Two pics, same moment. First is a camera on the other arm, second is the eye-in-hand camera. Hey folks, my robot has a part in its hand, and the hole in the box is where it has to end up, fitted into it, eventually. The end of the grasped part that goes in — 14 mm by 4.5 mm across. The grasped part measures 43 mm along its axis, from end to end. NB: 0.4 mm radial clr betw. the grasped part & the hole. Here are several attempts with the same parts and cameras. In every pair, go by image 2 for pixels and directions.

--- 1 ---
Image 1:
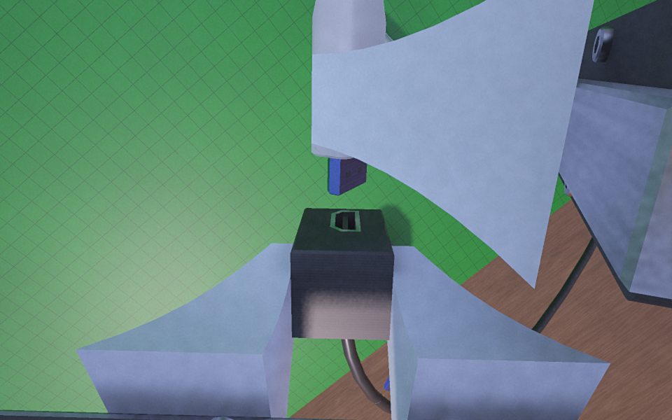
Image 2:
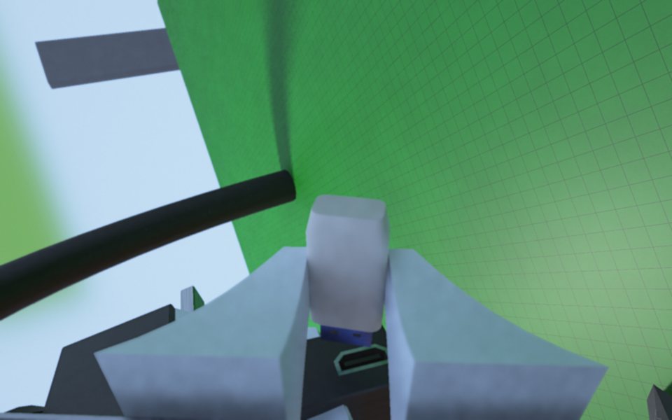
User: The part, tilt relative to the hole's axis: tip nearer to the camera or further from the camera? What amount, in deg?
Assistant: 1° further

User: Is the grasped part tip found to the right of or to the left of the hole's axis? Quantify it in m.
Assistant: 0.0049 m left

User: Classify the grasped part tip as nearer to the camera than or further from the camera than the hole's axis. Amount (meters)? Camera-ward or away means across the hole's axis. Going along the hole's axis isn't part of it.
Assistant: 0.0019 m nearer
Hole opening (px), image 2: (362, 358)
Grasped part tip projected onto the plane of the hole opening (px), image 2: (345, 361)
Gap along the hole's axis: 0.0102 m

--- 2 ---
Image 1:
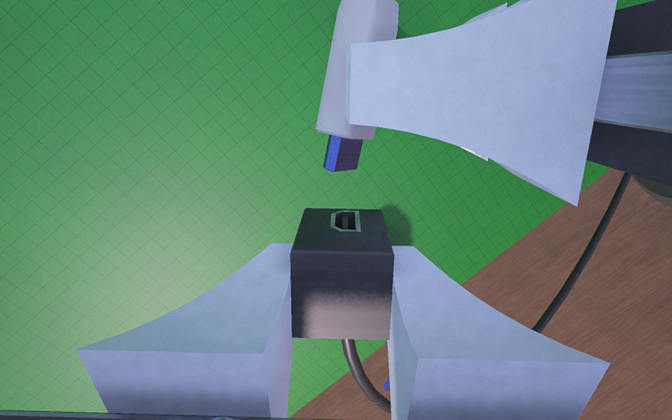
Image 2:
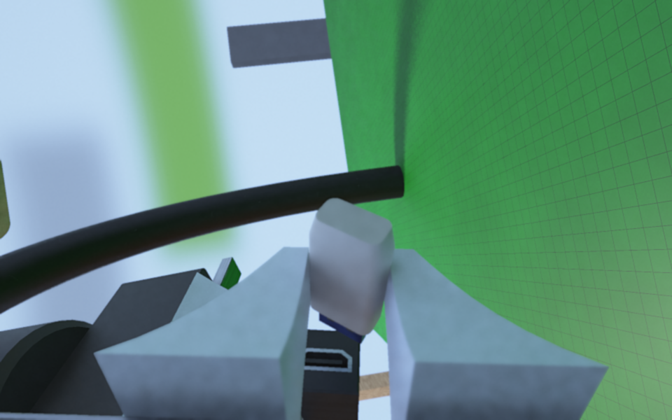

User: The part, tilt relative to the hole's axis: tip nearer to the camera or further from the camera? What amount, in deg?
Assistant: 11° further

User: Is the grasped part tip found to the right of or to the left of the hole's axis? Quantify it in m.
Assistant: 0.0059 m right

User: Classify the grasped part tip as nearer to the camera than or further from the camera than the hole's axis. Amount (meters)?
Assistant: 0.0015 m further
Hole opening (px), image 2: (323, 359)
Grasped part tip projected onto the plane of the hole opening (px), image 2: (343, 355)
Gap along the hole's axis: 0.0126 m

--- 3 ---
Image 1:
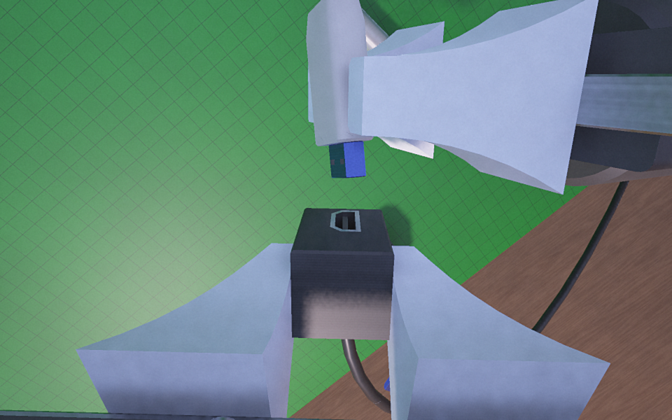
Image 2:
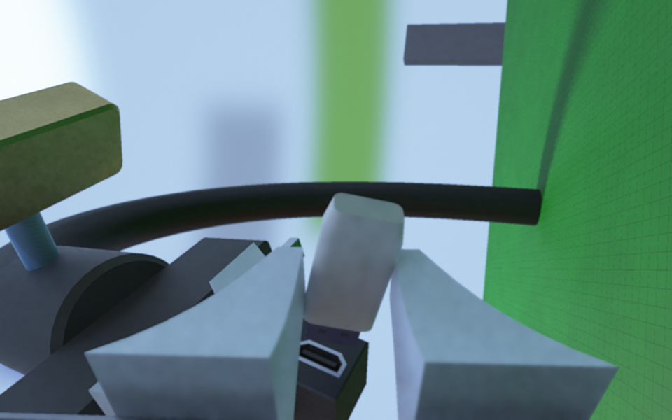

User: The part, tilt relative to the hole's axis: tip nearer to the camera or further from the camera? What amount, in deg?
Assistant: 0°

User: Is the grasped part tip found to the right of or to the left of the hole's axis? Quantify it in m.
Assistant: 0.0035 m right

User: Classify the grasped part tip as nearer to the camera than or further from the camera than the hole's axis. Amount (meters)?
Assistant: 0.0021 m nearer
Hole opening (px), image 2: (319, 356)
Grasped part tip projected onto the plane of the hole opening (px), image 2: (331, 361)
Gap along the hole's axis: 0.0107 m

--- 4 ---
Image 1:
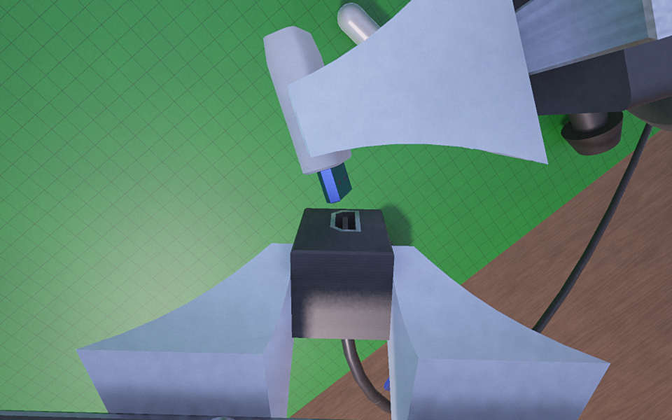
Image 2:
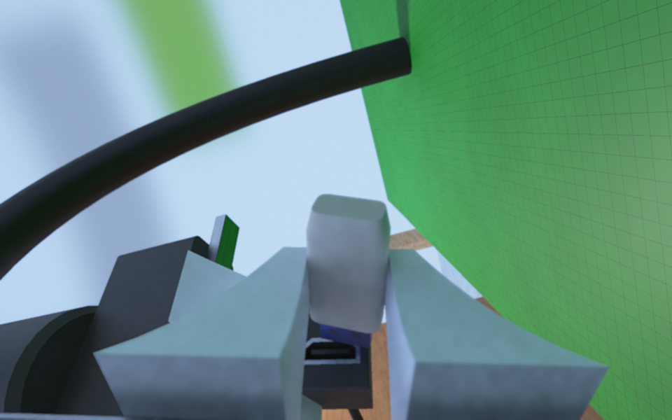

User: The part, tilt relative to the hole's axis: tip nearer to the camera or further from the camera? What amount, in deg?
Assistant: 16° nearer

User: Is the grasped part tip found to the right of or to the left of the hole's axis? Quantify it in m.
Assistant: 0.0055 m right

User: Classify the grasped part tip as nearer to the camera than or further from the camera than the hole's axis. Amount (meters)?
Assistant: 0.0002 m further
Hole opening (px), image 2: (330, 350)
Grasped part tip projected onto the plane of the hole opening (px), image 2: (348, 344)
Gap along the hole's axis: 0.0048 m

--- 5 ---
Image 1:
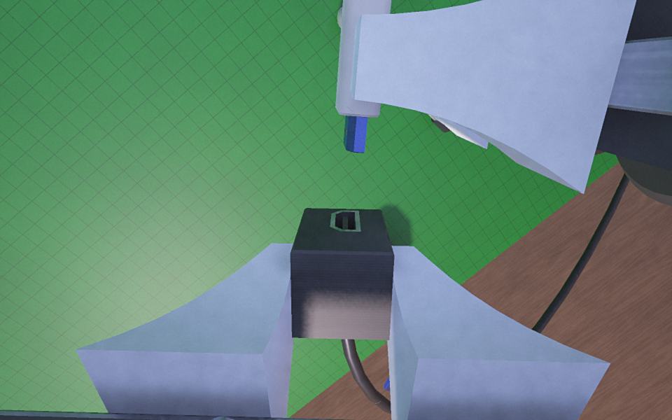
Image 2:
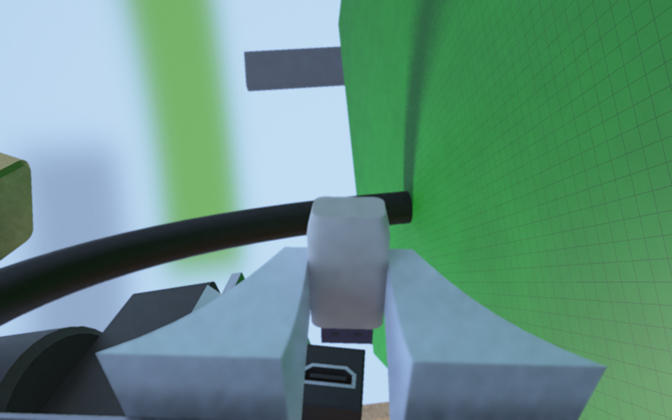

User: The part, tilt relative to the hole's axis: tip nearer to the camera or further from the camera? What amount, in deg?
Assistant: 3° further

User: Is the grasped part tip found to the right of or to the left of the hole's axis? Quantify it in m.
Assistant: 0.0051 m right

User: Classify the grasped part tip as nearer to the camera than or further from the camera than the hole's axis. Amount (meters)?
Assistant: 0.0020 m nearer
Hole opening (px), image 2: (328, 375)
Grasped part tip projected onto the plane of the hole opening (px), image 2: (344, 381)
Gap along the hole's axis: 0.0183 m

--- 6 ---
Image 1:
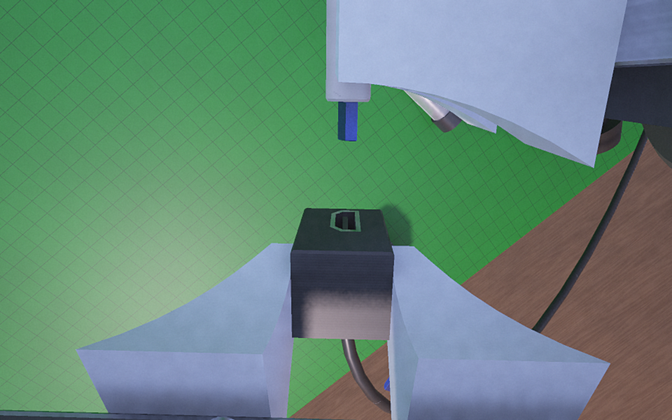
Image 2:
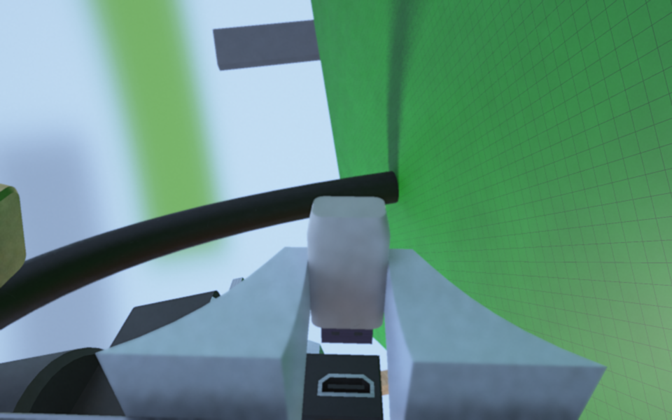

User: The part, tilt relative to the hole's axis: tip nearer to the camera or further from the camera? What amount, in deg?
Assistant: 0°

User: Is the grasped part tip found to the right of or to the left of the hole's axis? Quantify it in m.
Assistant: 0.0000 m

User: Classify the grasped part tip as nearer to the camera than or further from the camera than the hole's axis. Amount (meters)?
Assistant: 0.0000 m
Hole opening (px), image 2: (346, 385)
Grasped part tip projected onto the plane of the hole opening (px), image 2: (346, 385)
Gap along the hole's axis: 0.0217 m
